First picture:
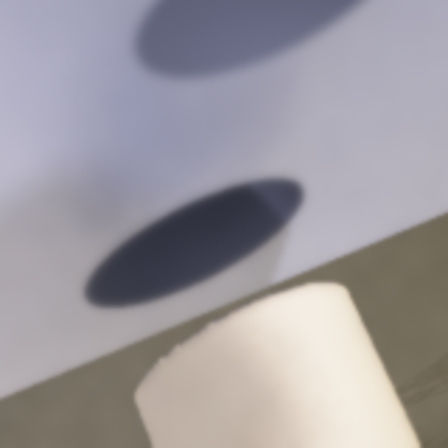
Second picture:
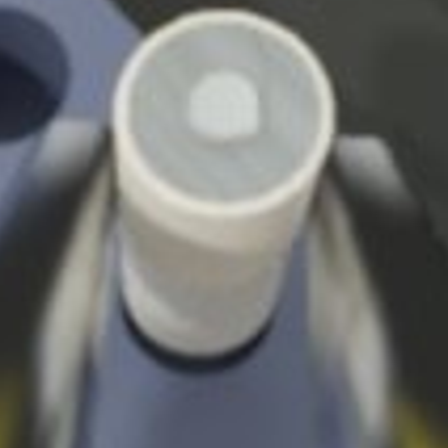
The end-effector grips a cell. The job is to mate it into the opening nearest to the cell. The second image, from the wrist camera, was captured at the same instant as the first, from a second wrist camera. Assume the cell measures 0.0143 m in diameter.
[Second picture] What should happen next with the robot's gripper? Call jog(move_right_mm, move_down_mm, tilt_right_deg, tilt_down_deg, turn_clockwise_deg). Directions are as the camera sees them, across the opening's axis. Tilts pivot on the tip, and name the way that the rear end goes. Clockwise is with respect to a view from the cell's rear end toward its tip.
jog(0.0, 0.3, 0, 0, 0)
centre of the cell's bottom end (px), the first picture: (241, 340)
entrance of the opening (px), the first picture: (197, 244)
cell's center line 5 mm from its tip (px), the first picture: (273, 415)
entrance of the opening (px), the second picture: (197, 299)
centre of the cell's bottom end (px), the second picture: (200, 280)
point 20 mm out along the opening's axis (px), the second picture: (204, 249)
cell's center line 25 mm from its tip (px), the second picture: (210, 210)
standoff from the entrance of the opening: 6.8 mm
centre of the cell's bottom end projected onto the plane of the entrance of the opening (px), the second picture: (198, 296)
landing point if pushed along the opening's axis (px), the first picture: (199, 244)
